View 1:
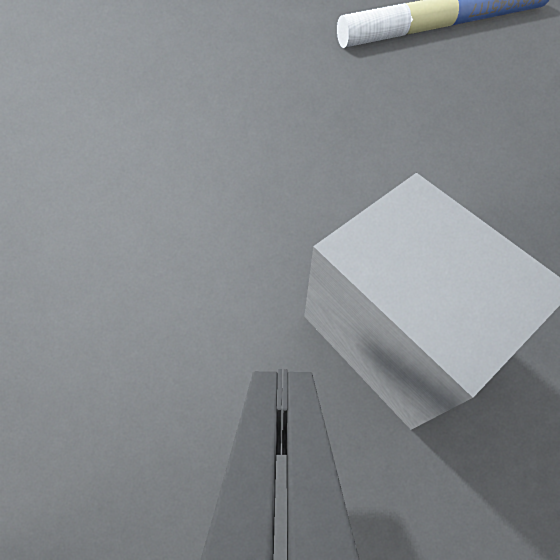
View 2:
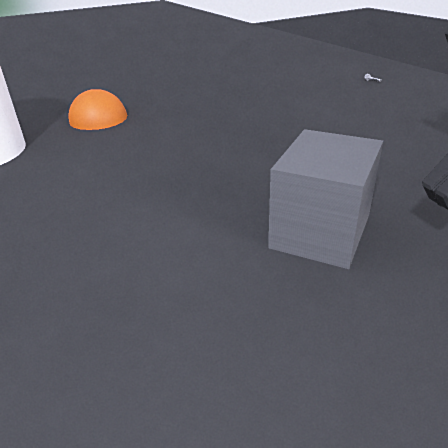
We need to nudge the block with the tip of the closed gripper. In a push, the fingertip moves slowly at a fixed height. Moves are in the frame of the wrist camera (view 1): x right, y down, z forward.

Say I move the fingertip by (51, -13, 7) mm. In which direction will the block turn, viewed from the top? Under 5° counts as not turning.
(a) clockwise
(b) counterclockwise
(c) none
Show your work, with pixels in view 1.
The push goes from (282, 390) to (468, 336).
In view 1, it goes mostly right.
The center of mass is at (413, 305). Projected to the push's height, it's at (426, 287).
The push's line passes below the center of mass.
Pushing right, below the center of mass, turns it counterclockwise.
Answer: b
